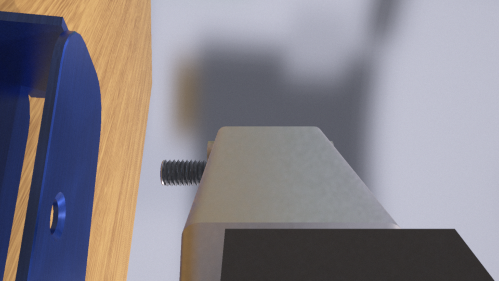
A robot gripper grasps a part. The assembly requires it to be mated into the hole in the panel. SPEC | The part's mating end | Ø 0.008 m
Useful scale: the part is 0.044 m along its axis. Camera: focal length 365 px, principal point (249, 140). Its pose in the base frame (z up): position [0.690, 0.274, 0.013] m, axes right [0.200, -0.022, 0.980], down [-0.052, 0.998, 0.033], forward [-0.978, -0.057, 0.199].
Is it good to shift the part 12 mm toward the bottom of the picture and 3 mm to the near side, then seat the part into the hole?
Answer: No. Tilt the part's rear end 12 deg to the far side, pivoting on its tip. Then make that move, and guide it straight in.

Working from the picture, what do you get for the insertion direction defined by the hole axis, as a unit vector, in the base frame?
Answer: [0.00, 0.00, -1.00]

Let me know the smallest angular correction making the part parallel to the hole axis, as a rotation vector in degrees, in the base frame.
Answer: [-1, -12, 0]

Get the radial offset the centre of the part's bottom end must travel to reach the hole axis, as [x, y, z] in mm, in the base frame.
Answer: [4.6, 11.9, 0.0]

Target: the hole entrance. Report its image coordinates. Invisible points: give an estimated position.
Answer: (58, 216)

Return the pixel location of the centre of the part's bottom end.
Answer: (163, 172)

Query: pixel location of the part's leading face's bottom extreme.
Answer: (162, 185)

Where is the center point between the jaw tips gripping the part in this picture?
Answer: (261, 168)

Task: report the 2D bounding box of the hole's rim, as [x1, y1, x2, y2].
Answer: [52, 198, 63, 235]

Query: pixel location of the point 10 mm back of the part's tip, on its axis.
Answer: (196, 172)

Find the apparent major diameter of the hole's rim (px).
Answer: 37 px

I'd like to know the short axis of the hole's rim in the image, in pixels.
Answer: 11 px

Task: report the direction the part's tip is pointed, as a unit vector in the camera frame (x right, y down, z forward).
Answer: [-1.00, 0.00, 0.00]

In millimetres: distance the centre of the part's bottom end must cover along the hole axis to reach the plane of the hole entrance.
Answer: 27 mm

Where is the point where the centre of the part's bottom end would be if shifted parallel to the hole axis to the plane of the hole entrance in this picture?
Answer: (65, 171)

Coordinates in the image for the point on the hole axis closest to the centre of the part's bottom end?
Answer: (161, 215)

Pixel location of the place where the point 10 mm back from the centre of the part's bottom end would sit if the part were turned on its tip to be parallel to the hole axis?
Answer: (197, 173)
